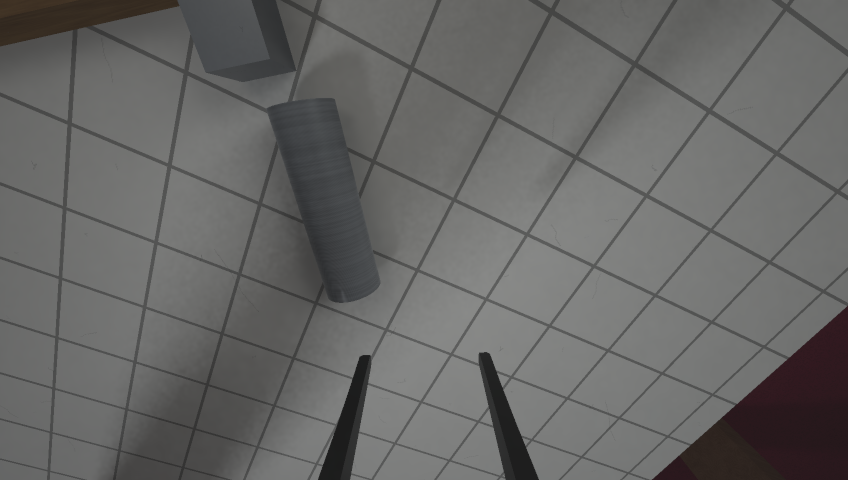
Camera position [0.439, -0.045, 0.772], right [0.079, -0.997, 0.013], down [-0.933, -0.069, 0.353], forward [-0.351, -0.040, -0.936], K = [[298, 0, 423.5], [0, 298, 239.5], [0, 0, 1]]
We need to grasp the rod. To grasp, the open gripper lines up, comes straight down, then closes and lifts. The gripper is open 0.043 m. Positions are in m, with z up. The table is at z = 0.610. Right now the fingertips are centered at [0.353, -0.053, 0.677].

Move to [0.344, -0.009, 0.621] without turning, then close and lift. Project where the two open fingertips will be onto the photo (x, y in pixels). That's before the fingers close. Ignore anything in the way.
[310, 297] and [384, 295]

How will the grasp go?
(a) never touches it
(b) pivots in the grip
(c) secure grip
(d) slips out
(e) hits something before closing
a
